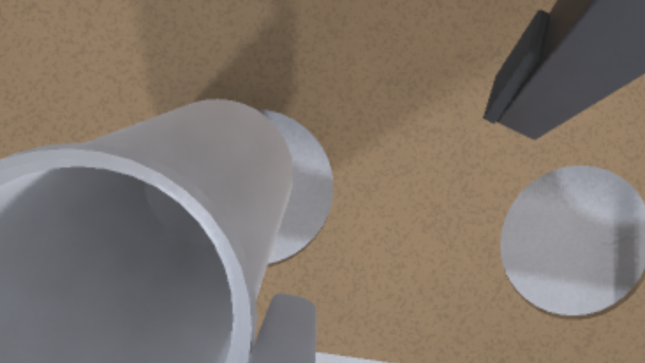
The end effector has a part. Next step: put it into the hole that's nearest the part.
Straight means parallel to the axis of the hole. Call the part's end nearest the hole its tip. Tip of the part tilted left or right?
Right

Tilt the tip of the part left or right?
Left

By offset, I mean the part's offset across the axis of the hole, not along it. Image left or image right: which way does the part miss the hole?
Image left

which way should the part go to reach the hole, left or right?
right

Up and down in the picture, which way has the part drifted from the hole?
Up

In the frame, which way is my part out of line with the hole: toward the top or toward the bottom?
top
